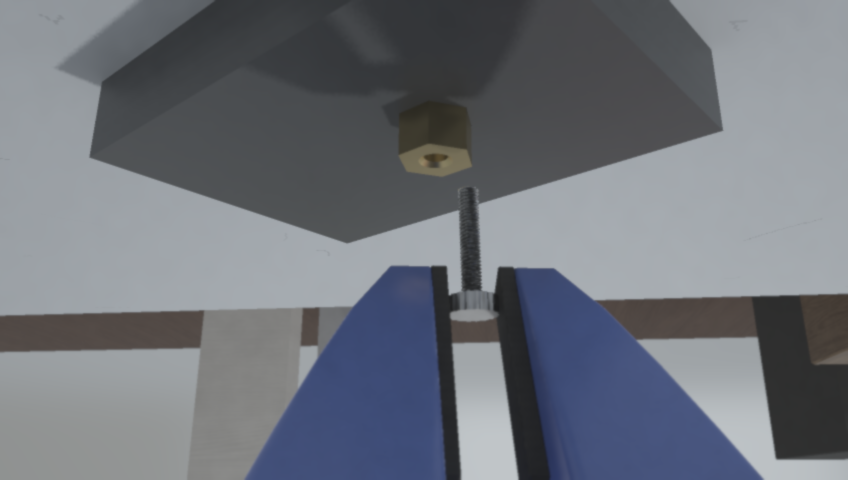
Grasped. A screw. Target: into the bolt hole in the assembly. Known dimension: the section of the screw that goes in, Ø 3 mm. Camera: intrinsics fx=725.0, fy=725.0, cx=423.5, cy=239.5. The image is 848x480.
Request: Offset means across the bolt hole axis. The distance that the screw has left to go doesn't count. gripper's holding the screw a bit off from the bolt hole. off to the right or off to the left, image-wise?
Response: to the right

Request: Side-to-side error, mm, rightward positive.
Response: 4.7 mm

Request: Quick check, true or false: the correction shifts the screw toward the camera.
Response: False

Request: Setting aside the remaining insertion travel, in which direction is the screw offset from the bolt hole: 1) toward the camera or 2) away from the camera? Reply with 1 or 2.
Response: 1
